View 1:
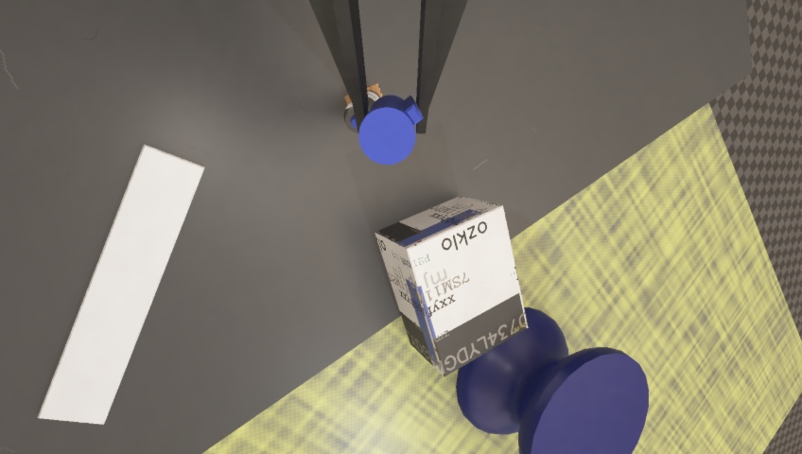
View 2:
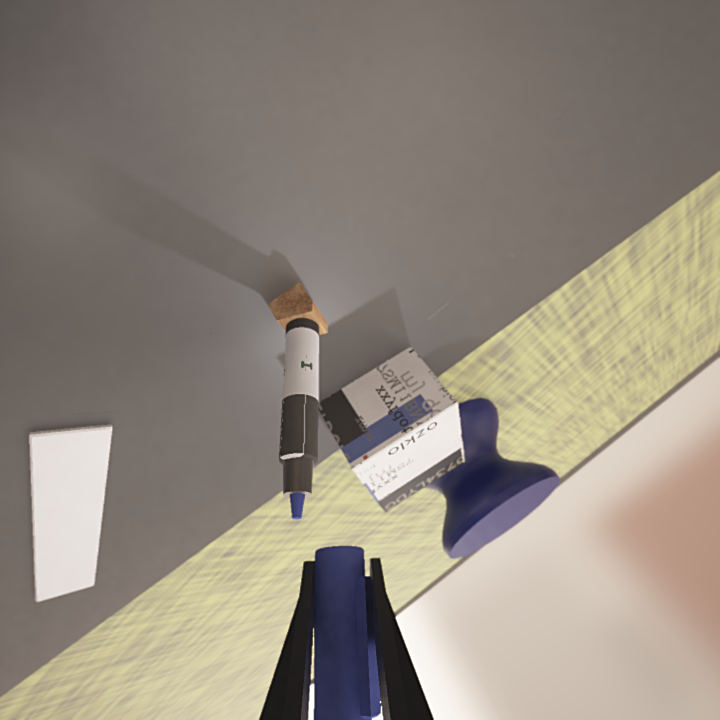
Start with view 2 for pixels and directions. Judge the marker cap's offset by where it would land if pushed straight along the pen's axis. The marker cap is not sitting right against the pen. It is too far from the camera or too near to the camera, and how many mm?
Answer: Too near to the camera, by 3.4 mm.

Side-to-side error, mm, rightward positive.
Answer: 10.5 mm

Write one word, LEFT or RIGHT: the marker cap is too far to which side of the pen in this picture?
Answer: RIGHT

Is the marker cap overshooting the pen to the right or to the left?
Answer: right
